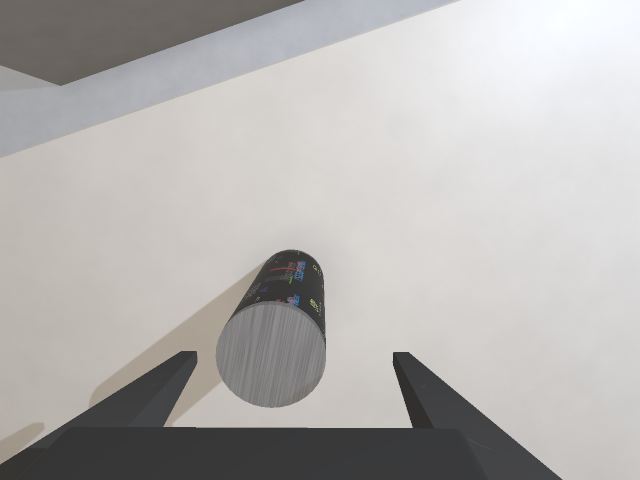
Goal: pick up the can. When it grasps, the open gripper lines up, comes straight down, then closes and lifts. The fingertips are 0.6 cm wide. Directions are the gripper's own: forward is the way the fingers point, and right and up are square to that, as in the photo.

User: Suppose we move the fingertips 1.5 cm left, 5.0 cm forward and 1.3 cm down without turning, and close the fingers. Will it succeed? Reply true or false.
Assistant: true
